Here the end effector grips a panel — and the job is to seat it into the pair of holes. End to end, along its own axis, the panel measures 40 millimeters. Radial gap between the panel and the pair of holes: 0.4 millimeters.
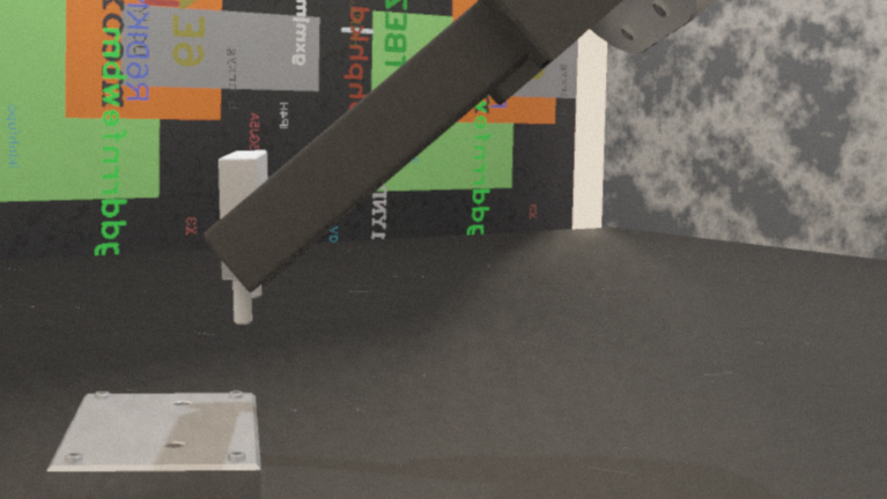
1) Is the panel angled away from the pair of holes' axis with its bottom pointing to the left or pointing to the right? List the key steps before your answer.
Bottom at (248, 309)
30 mm back along its center line: (245, 194)
If it were straight, that would be at (250, 194)
The difference has a component of 4.7 px to the left
At about 3.87 px/mm, that's 4.7 / 3.87 = 1.2 mm
Its tail end leans asin(1.2 / 30) = 2° that way, so its bottom points to the right
Final answer: right
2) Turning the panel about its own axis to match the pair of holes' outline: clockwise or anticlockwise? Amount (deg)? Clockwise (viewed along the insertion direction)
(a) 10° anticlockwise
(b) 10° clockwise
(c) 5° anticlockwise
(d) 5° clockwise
c
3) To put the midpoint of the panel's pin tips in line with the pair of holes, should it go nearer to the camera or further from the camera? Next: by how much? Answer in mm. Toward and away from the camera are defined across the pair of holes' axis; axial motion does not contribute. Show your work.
Bottom at (248, 309), pair of holes at (178, 422)
Gap along the axis ≈ 29.2 mm
Pushed straight in, it lands at (247, 419)
Its miss has a component of 2.4 px further from the camera
Scale that way ≈ 0.96 px/mm
Offset = 2.4 / 0.96 = 2.5 mm
Final answer: nearer, 2.5 mm
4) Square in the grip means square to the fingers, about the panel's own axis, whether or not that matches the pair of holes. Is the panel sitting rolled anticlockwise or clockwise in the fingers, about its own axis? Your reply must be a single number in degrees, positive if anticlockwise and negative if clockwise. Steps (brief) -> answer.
Across its bottom, its midline runs from (240, 309) to (256, 308)
Square in the fingers, that would run from (240, 309) to (256, 308)
So it's rolled about 0°
Final answer: 0
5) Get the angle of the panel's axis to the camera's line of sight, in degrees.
81°
